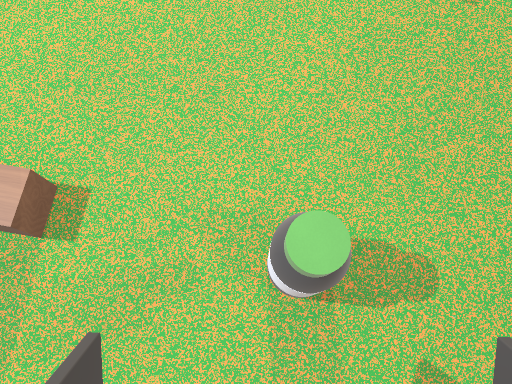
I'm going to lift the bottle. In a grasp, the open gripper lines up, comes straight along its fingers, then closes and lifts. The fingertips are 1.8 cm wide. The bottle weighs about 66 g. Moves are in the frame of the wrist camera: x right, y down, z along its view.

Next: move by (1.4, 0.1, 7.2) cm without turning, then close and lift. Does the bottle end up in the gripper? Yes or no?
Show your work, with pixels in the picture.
Open fingertips: (201, 295) and (426, 297)
Their height above the table: 8.9 cm
Way in: clear.
Between the pads: nothing. They close 0.6 cm short of it.
Answer: No

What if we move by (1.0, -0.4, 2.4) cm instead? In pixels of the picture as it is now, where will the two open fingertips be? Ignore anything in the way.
(167, 319) and (480, 323)

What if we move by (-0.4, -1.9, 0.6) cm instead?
(96, 282) and (465, 286)

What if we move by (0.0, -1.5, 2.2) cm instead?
(130, 282) and (449, 286)

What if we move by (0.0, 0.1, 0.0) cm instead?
(102, 370) and (492, 375)

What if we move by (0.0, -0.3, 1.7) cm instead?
(125, 333) and (458, 337)
